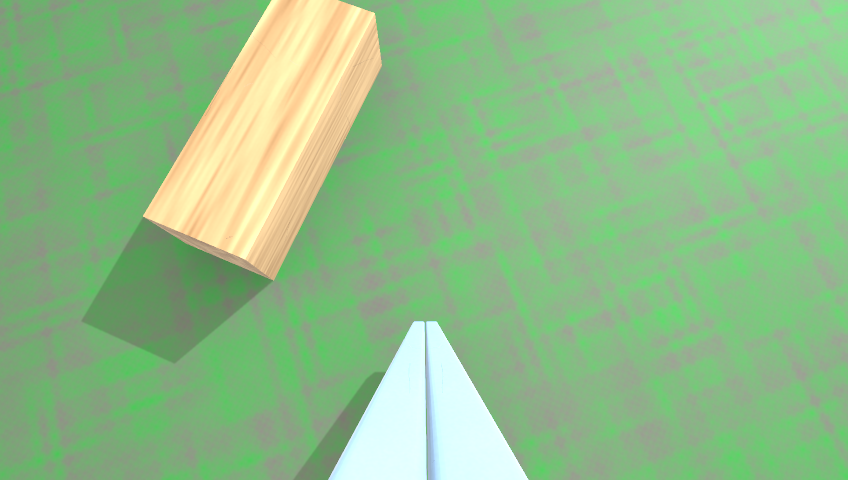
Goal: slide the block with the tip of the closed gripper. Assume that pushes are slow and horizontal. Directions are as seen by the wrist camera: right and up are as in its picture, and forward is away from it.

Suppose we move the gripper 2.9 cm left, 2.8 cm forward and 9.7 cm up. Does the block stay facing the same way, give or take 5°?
No
